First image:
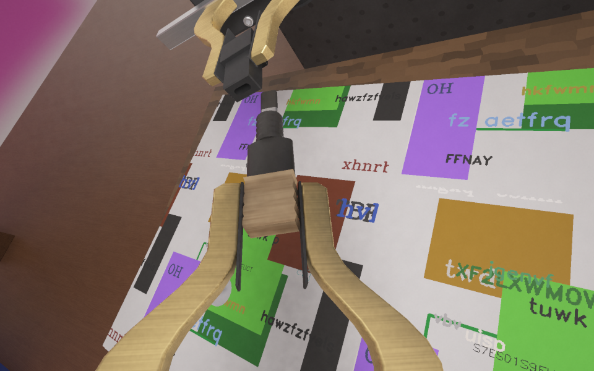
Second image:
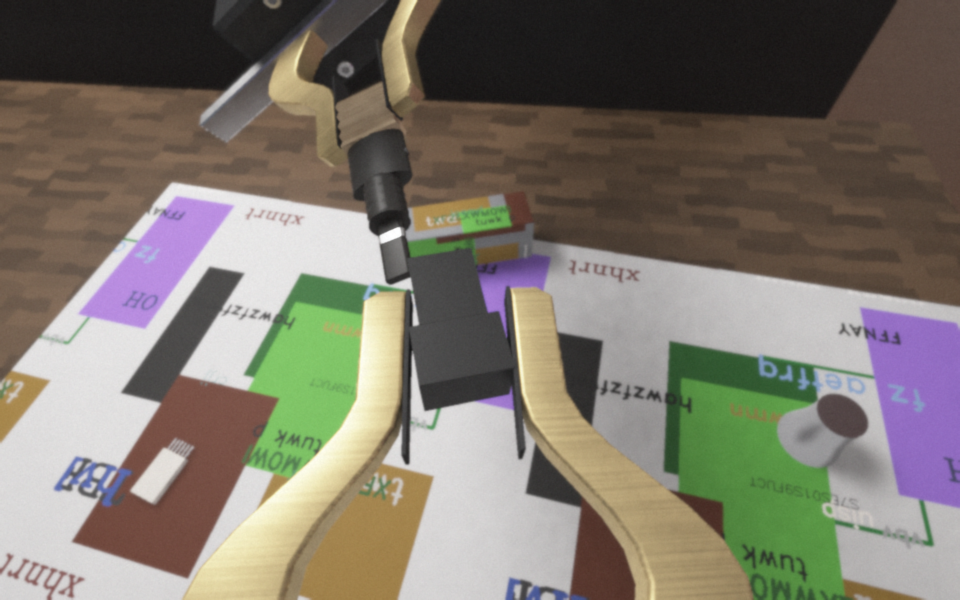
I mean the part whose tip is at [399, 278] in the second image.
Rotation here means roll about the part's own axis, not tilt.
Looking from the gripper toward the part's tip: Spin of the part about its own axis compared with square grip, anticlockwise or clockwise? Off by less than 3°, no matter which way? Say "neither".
Anticlockwise
